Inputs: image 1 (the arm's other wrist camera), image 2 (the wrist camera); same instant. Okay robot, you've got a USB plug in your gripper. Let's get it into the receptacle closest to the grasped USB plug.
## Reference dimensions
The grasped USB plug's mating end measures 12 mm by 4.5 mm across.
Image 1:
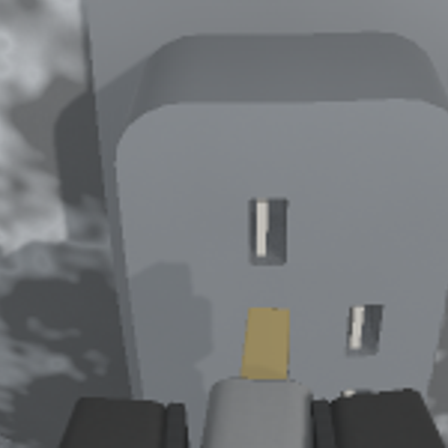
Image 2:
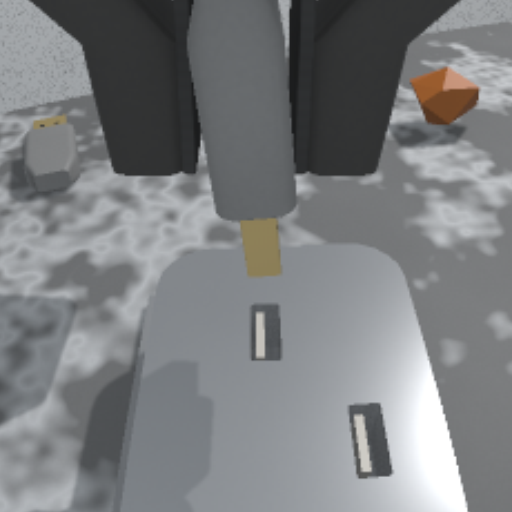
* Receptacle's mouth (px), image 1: (268, 233)
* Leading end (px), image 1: (269, 338)
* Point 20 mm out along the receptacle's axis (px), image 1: (268, 340)
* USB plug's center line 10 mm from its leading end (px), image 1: (263, 405)
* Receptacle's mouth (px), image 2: (265, 331)
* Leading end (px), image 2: (263, 246)
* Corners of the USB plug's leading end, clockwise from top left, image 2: (247, 220), (277, 218), (281, 276), (248, 279)
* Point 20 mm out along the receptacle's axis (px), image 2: (262, 239)
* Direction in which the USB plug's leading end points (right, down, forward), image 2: [0.11, 0.84, 0.52]
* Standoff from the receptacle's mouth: 19.2 mm
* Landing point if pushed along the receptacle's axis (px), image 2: (266, 334)
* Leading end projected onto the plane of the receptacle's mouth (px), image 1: (268, 237)
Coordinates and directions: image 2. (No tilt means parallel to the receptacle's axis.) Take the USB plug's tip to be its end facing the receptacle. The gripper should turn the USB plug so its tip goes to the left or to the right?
So the tip goes to the left.
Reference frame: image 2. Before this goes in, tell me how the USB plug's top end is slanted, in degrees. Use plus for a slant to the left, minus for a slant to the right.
+4°
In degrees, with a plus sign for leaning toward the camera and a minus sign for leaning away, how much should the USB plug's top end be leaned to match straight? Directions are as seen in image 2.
-2°
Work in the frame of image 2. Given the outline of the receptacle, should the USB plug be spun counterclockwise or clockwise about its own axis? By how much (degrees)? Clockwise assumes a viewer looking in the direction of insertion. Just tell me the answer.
0°
